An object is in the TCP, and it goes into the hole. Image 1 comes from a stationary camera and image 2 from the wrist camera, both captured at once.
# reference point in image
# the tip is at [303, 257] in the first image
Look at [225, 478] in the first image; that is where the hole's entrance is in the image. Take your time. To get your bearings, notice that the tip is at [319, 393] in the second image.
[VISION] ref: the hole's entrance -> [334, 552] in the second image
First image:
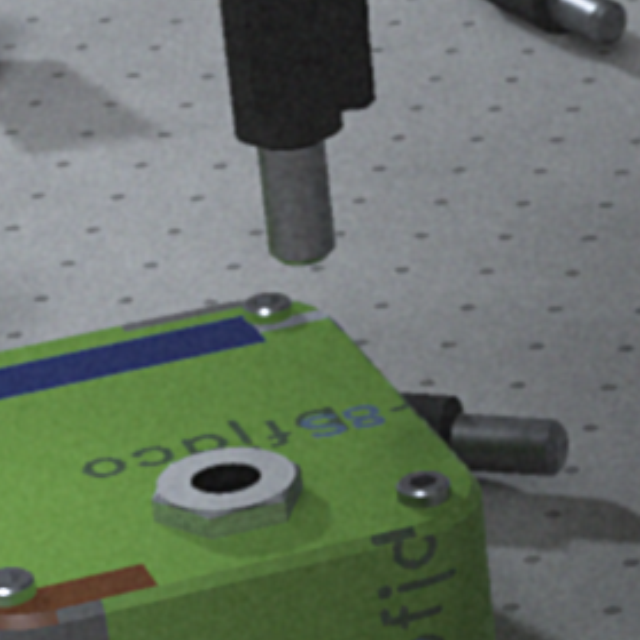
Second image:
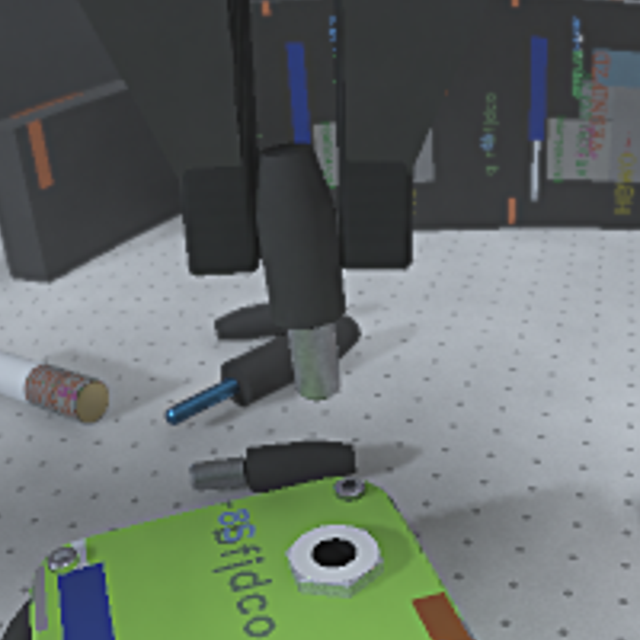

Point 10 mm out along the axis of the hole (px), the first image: [212, 369]
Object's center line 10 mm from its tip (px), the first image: [290, 141]
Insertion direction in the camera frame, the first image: [0.05, 0.89, 0.45]
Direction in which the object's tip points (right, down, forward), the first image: [0.06, 0.91, 0.41]
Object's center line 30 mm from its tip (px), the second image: [287, 158]
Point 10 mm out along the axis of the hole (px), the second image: [328, 490]
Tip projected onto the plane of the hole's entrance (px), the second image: [330, 513]
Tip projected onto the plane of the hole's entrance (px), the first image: [325, 466]
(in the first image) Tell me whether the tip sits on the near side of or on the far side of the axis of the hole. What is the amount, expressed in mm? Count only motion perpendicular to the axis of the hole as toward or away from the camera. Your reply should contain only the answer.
0 mm
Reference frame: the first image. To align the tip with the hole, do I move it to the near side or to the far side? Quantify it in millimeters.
0 mm
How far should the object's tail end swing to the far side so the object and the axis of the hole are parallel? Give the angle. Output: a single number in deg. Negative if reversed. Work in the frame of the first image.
-2
